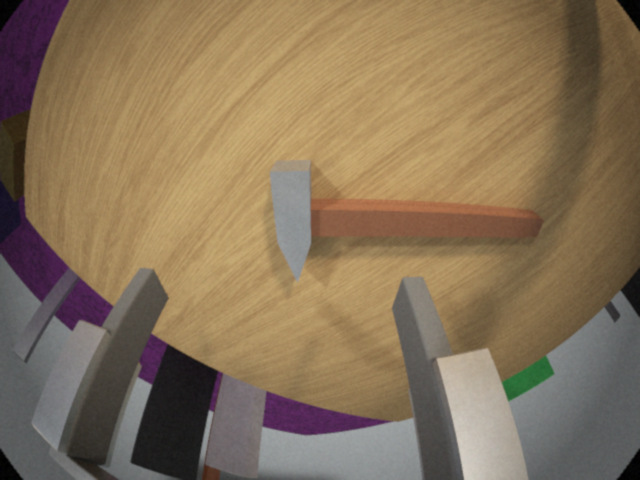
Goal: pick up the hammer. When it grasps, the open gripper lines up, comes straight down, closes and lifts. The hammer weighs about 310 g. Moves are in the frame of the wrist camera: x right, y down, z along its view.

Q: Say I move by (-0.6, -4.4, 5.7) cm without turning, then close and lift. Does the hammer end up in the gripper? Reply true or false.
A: false

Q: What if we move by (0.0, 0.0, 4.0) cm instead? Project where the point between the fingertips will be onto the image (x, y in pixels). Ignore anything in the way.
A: (283, 276)

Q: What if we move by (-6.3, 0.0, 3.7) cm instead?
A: (186, 273)

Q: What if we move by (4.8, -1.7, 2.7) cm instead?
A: (369, 248)

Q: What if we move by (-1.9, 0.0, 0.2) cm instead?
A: (227, 287)

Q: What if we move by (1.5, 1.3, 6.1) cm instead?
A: (310, 291)

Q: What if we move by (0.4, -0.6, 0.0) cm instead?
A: (276, 277)

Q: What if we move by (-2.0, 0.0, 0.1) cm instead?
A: (225, 288)

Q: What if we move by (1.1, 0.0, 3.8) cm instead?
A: (301, 276)
